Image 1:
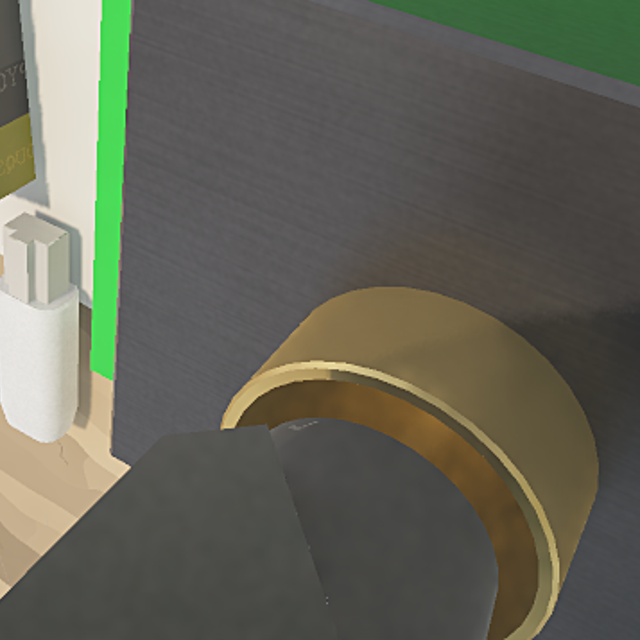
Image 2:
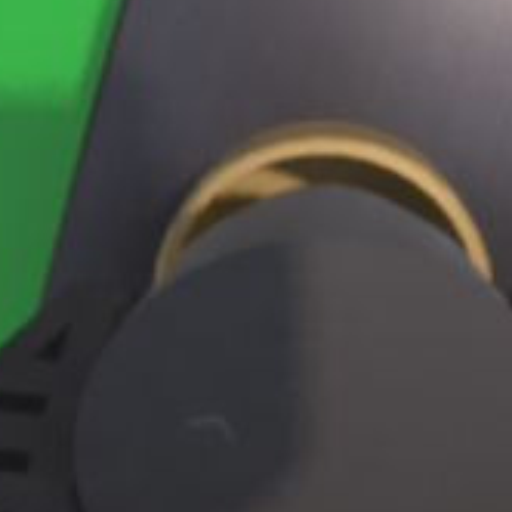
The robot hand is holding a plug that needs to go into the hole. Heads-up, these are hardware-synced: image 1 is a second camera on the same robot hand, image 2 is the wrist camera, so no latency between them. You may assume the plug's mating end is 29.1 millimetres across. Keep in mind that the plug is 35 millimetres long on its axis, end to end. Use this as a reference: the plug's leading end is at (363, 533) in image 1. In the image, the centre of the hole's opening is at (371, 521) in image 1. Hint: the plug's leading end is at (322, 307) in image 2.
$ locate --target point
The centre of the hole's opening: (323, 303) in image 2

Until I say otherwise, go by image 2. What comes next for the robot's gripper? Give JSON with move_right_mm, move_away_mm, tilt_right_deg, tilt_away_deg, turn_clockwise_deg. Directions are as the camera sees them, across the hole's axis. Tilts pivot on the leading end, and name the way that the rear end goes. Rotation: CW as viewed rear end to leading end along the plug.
{"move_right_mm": 0.0, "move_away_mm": 0.1, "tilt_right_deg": 0, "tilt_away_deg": 0, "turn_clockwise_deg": 0}
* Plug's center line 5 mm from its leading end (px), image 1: (337, 573)
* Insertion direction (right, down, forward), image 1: [0.51, -0.43, 0.75]
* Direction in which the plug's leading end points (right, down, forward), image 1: [0.51, -0.42, 0.75]
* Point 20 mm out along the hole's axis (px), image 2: (322, 378)
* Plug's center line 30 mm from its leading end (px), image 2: (323, 440)
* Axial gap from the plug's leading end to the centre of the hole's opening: 1.5 mm
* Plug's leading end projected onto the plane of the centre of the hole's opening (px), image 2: (322, 302)
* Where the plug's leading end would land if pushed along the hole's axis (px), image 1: (370, 521)
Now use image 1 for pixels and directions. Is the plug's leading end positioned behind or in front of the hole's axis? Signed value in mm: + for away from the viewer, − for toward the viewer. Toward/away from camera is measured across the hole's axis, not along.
0.1
